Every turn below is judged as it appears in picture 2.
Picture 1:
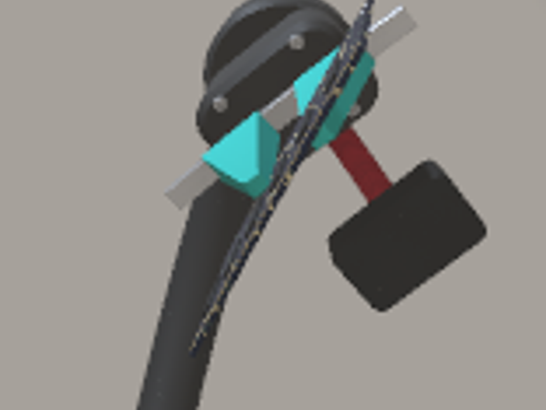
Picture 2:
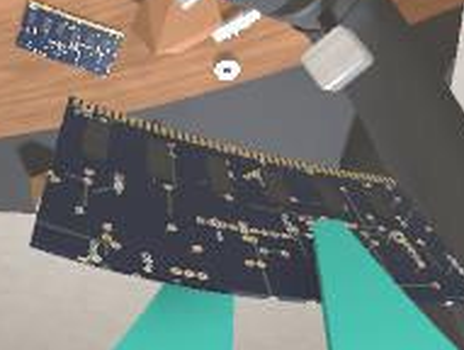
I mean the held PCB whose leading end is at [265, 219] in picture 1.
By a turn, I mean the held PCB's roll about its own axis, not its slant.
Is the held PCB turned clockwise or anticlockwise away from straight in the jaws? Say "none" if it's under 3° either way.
Clockwise
